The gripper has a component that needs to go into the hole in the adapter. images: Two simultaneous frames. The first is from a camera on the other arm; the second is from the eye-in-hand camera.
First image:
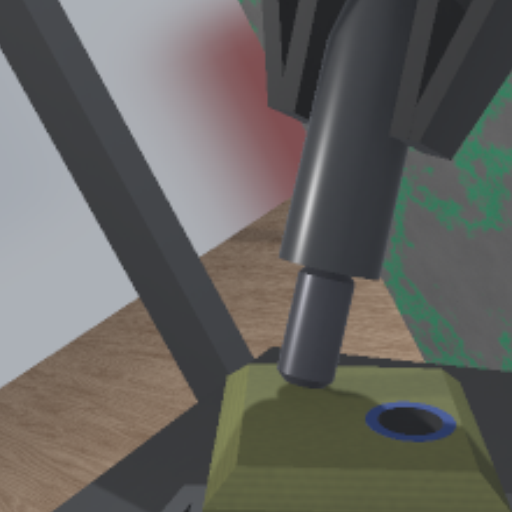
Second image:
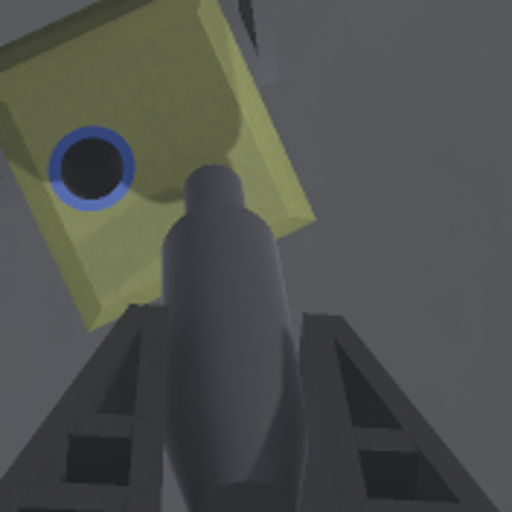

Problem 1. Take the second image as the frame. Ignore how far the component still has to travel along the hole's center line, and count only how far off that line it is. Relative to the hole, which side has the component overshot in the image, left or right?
Right
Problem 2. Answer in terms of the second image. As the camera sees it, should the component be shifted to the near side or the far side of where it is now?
the near side
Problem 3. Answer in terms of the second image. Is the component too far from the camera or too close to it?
Too far from the camera, by 5.4 mm.
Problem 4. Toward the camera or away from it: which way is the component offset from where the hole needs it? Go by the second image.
Away
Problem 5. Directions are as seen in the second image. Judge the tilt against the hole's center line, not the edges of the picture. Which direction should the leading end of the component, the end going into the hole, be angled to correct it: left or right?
left
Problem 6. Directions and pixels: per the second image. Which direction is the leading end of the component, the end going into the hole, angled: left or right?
right
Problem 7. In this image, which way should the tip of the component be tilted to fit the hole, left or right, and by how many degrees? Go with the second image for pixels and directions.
Left, 10 degrees
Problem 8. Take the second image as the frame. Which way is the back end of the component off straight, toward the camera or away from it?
Away from the camera, by 13°.
